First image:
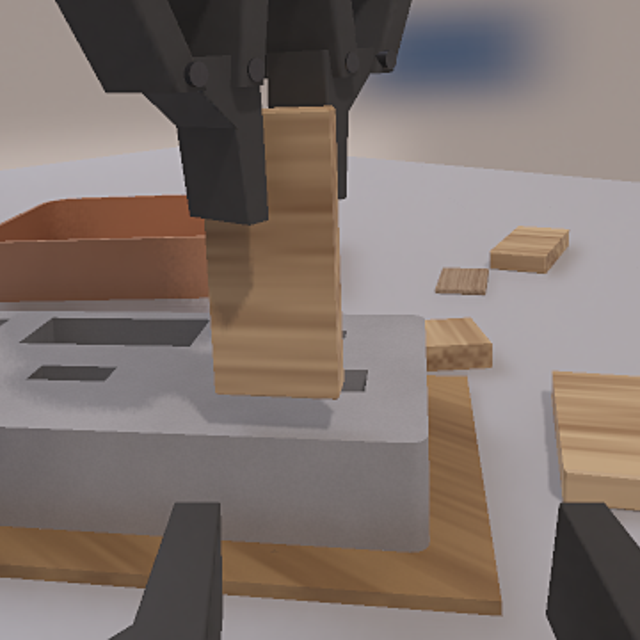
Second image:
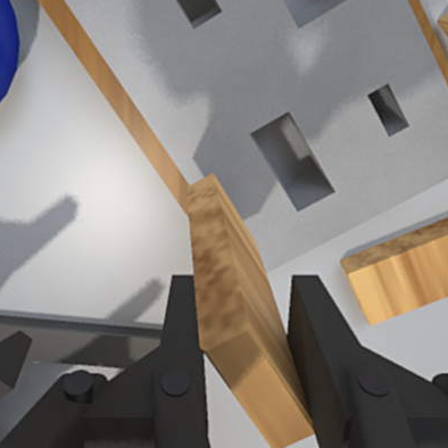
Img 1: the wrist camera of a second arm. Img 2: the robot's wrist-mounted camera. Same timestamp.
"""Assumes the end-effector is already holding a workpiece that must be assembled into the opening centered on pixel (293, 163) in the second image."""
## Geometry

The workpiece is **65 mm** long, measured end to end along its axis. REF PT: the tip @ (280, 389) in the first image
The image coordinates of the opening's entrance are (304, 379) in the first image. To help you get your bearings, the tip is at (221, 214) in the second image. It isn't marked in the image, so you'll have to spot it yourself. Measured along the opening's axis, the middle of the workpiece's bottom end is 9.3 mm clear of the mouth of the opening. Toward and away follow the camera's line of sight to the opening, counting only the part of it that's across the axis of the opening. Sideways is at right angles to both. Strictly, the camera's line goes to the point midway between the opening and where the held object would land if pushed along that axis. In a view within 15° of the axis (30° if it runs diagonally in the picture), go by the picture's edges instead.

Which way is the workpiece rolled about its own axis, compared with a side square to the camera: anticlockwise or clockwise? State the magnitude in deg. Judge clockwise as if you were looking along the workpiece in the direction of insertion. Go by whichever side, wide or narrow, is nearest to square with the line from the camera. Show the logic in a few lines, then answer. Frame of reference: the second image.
Across its tip, its midline runs from (210, 220) to (233, 208)
Square to the camera, that would run from (208, 217) to (234, 211)
So it's rolled about 17° anticlockwise
=> 17° anticlockwise

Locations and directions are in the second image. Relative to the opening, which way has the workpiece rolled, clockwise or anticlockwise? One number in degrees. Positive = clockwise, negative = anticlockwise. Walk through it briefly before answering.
Across its tip, its midline runs from (210, 220) to (233, 208)
Matched to the opening, that would run from (210, 220) to (232, 208)
So it's rolled about 2° clockwise
=> 2

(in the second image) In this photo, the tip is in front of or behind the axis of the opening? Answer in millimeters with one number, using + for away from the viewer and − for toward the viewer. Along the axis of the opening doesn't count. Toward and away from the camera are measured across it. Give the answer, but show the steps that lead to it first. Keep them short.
The second image: tip at (221, 214), opening at (293, 163)
The first image: tip at (280, 389), opening at (304, 379)
Let g be the gap along the axis, d the offset away from the second image's camera, and s the offset to the right in the second image
s ≈ -27.5 mm
In the second image it looks 2.7 mm out along the axis: 0.46 g + 0.87 d + 0.17 s = 2.7
In the first image it looks -2.2 mm out along the axis: 0.92 g - 0.13 d + 0.38 s = -2.2
Solving: g = 9.5 mm, d = 3.5 mm
=> 3.5

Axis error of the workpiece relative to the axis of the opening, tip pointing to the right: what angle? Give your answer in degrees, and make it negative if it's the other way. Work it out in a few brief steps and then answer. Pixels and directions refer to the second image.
Tip at (221, 214)
50 mm back along its center line: (248, 332)
If it were straight, that would be at (244, 334)
The difference has a component of 4.2 px to the right
At about 4.67 px/mm, that's 4.2 / 4.67 = 0.9 mm
Its rear end leans asin(0.9 / 50) = 1° that way, so its tip points to the left
=> -1

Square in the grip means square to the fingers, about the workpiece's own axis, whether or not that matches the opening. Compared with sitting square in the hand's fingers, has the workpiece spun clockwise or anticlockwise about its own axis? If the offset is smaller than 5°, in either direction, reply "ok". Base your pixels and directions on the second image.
Anticlockwise

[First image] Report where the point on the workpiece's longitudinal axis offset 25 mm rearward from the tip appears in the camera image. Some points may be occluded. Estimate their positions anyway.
(275, 286)

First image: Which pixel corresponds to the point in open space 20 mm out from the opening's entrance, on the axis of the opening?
(300, 308)

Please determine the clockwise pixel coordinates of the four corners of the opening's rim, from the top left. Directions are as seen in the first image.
(248, 367), (368, 369), (364, 392), (237, 388)

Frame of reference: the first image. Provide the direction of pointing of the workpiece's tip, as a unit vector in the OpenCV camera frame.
[0.05, 0.98, 0.18]

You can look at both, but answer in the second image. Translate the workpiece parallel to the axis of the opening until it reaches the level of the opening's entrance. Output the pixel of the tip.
(218, 200)

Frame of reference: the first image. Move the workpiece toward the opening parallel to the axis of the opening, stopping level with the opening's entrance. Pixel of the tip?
(282, 426)
